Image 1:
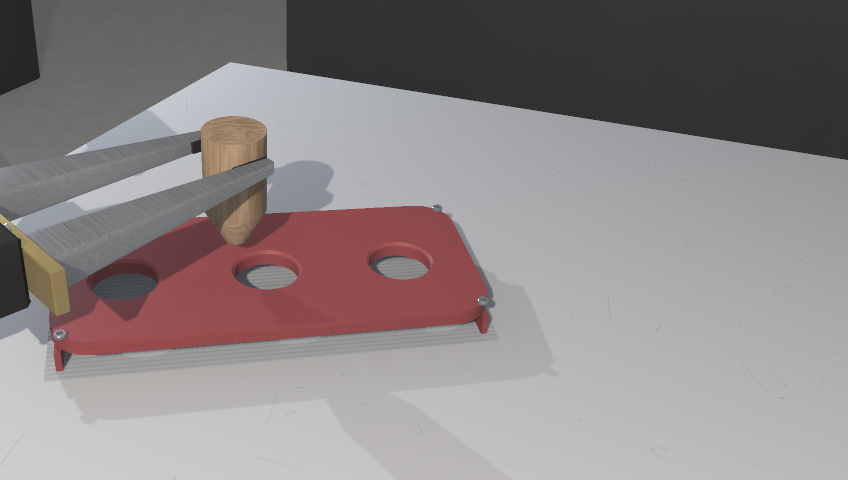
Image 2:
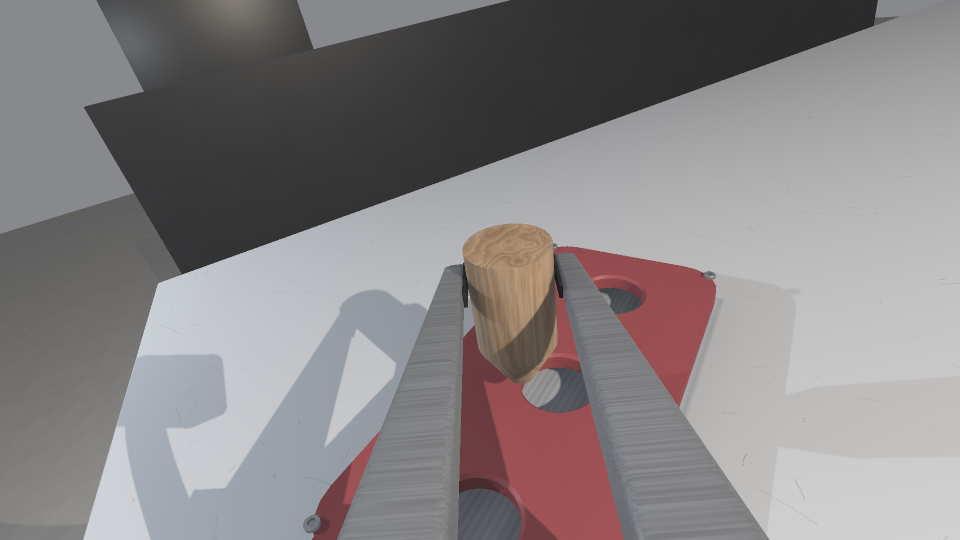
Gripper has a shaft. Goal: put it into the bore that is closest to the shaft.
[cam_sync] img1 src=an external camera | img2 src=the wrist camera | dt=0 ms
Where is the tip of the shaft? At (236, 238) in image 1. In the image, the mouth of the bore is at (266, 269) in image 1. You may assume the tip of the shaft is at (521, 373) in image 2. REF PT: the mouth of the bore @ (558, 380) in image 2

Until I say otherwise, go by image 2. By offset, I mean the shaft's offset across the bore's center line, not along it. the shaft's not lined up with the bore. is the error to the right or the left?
to the left
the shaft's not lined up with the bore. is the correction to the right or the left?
to the right
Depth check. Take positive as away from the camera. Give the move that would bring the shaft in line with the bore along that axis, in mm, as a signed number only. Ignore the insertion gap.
+8.0
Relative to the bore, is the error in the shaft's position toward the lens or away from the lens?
Toward the lens
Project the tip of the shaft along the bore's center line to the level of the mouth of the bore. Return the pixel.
(523, 396)
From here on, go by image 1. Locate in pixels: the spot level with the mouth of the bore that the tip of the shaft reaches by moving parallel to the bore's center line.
(236, 260)
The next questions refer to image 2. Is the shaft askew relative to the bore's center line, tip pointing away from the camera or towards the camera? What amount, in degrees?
0.0°
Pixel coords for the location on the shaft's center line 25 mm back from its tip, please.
(515, 325)
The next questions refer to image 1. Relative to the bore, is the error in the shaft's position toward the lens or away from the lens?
Away from the lens
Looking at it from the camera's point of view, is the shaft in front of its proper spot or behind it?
behind
